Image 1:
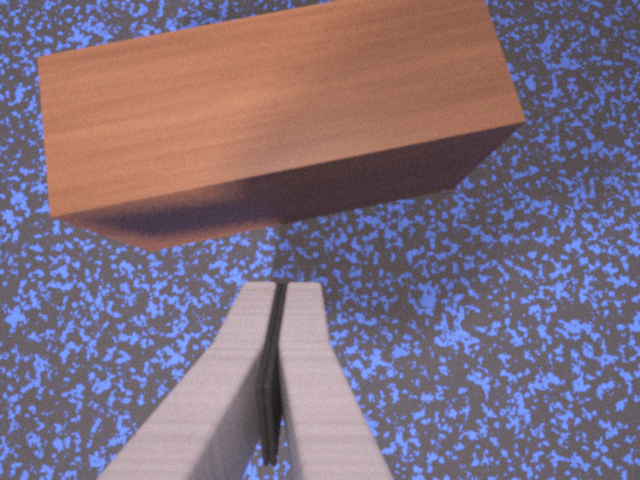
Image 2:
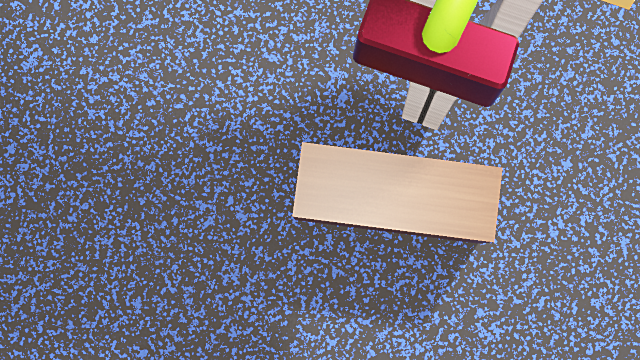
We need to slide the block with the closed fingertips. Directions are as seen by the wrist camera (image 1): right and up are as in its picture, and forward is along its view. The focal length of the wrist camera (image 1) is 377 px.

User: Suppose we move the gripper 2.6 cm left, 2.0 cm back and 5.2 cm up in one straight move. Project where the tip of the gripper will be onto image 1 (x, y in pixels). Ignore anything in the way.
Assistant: [148, 85]

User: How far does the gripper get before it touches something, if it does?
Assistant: About 2.2 cm
